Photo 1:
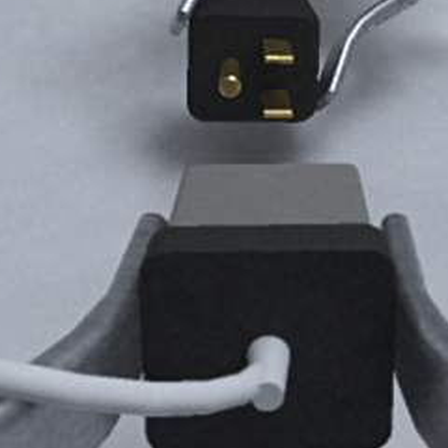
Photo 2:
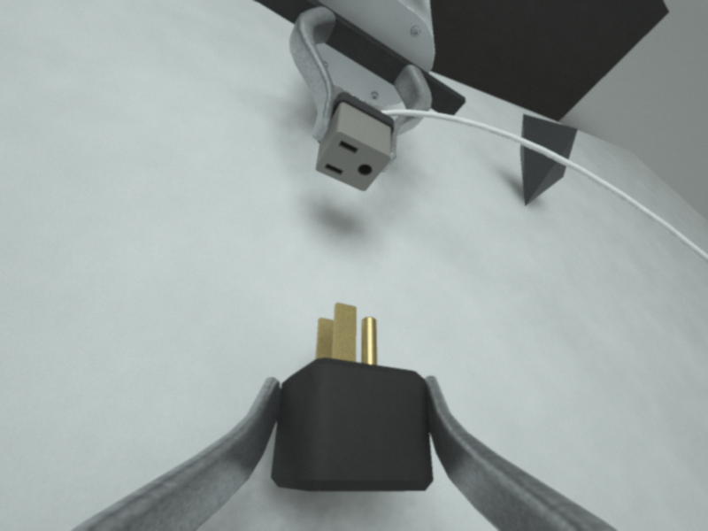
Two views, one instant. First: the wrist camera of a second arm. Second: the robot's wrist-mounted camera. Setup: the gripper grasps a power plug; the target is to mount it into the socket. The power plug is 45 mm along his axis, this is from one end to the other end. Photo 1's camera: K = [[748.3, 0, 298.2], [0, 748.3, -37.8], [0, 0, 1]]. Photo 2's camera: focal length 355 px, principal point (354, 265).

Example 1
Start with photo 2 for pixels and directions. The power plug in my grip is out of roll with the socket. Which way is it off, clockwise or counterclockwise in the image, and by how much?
Counterclockwise, by 2°.

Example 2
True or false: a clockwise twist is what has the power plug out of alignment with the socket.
False

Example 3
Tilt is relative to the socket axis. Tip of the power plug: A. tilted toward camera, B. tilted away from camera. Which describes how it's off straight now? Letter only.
A

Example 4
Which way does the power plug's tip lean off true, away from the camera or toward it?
Toward

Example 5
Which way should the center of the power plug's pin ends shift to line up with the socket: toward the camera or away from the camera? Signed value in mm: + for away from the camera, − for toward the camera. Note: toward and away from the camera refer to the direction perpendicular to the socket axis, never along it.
-2

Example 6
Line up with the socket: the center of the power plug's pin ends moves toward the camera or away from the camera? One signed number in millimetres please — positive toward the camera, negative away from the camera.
2

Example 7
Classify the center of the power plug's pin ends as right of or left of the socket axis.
Right

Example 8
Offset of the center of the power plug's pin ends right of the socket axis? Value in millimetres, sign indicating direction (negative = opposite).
4

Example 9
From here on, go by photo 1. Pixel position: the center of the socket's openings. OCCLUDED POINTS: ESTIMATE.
(271, 237)

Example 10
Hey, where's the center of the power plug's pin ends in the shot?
(256, 87)

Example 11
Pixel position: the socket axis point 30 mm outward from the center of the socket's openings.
(274, 149)

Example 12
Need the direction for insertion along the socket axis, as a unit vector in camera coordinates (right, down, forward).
[0.02, 0.16, -0.99]

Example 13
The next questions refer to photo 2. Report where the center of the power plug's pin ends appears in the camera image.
(352, 315)

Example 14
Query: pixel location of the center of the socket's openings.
(352, 164)

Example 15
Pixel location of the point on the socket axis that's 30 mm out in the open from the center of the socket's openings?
(347, 220)

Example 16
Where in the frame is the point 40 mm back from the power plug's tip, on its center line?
(349, 466)

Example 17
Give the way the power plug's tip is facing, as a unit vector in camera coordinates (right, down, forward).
[0.02, -0.86, 0.50]

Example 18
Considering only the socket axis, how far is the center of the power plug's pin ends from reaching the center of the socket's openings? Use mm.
66 mm

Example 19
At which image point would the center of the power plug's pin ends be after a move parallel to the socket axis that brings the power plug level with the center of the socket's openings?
(361, 169)

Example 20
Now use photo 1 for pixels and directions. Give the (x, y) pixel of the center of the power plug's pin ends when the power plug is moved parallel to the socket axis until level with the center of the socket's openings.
(239, 242)

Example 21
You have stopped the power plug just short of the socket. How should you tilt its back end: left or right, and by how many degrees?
Right, 4°
